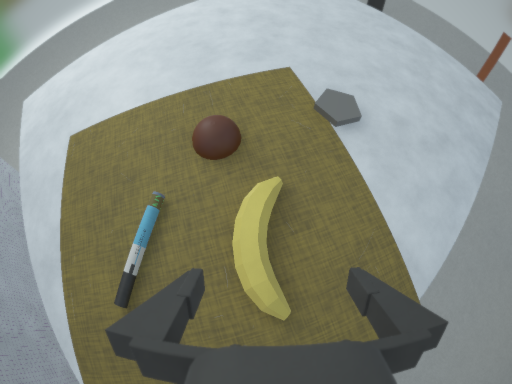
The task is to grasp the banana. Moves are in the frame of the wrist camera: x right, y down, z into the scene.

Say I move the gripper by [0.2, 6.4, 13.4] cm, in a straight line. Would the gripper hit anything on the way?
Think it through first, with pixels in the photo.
Path of the gripper's tip: [277, 281] to [268, 290]
Height above the table: 11.4 cm to -3.4 cm
After 11.1 cm, a finger hits the table at [310, 293].
Answer: Yes
